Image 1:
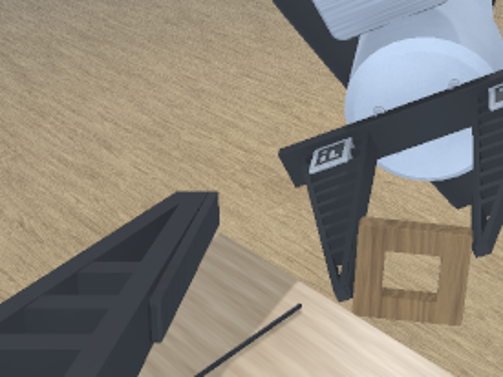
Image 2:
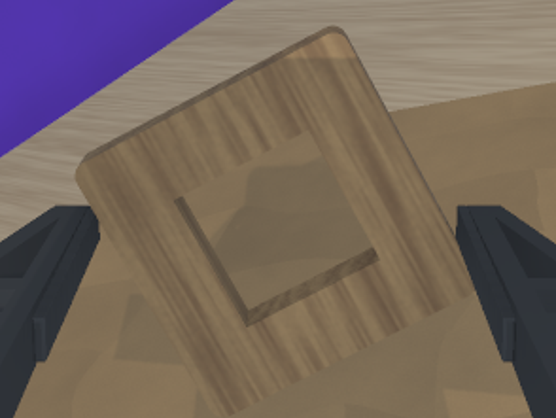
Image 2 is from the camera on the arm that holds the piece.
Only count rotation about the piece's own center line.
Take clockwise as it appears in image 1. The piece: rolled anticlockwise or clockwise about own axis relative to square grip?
Clockwise
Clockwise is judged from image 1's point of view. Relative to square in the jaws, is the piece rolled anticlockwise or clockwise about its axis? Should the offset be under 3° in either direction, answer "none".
Clockwise
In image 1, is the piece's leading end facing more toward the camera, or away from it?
Toward
